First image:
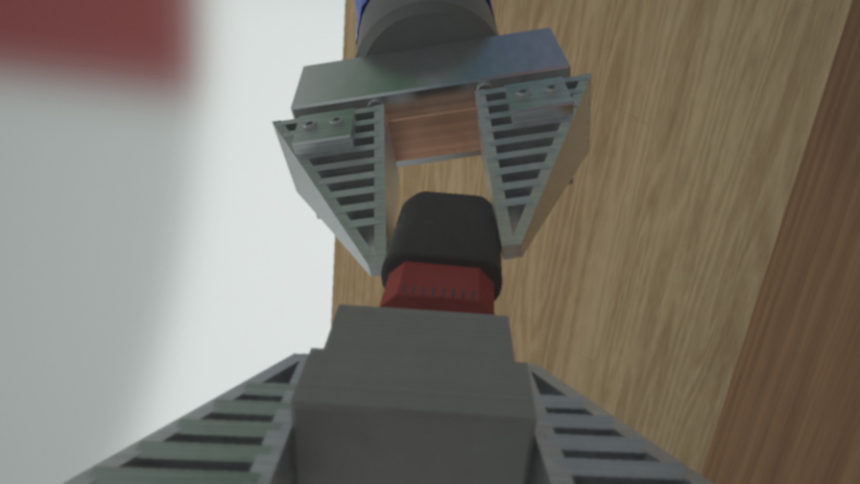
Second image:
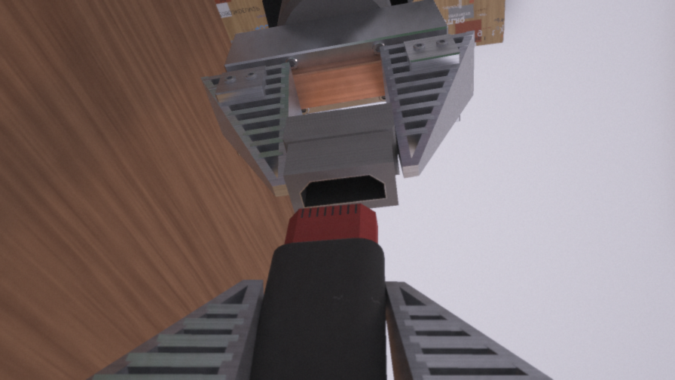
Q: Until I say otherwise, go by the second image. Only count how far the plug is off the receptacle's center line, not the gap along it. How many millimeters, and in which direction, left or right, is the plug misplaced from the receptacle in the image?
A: 2 mm, left
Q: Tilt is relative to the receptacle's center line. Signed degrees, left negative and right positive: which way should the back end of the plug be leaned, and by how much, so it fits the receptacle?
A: +3°
